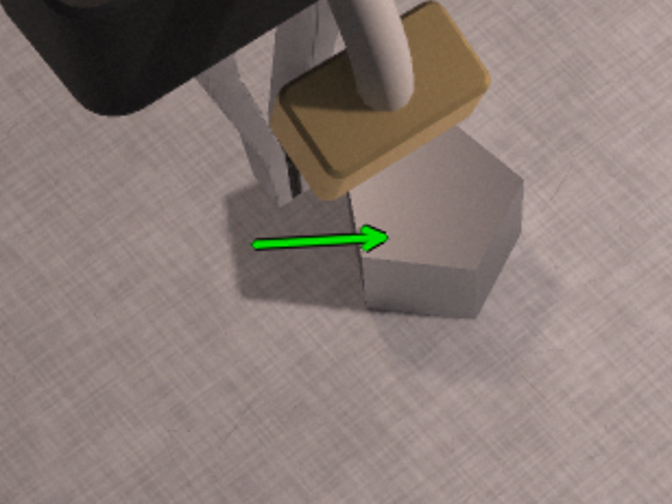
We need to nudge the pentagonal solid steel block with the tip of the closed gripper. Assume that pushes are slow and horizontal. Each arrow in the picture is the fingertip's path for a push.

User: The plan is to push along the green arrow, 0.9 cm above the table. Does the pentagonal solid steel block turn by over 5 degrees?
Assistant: No
